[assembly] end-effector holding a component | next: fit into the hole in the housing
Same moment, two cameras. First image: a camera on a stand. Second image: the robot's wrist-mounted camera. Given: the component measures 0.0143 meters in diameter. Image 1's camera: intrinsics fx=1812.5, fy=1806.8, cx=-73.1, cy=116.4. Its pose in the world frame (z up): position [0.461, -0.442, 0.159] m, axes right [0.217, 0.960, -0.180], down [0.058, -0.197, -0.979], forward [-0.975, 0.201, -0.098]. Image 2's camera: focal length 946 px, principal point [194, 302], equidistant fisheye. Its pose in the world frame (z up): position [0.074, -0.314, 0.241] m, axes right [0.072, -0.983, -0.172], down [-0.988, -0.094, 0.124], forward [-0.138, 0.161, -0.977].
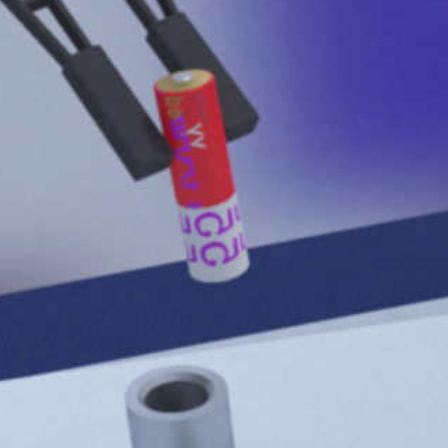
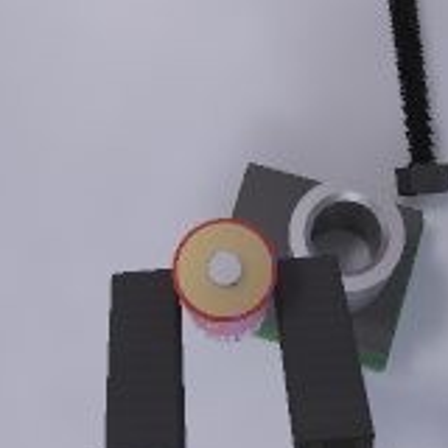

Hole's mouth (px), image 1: [175, 392]
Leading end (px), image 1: [219, 269]
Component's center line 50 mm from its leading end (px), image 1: [183, 80]
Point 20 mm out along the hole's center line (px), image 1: [165, 318]
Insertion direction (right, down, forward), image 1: [0.16, 0.91, 0.37]
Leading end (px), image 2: [227, 305]
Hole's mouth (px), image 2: [347, 233]
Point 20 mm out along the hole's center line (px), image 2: [354, 210]
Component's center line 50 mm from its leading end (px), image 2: [224, 269]
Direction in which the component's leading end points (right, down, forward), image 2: [0.04, 0.10, 0.99]
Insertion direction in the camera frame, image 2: [0.09, 0.15, 0.98]
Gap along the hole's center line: 17 mm
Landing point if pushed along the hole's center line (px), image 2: [232, 317]
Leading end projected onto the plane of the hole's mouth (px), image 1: [226, 330]
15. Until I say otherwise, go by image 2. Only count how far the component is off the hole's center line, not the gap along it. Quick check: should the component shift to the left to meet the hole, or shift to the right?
It should shift to the right.
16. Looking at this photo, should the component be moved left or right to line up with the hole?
It should be moved right.
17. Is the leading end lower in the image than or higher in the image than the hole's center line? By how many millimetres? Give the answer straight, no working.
Lower, 17 mm
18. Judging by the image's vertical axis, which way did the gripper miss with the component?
Down
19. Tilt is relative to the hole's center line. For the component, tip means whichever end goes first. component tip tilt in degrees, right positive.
-3
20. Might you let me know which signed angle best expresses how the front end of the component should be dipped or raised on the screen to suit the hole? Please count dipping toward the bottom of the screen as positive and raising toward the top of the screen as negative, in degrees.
+3°
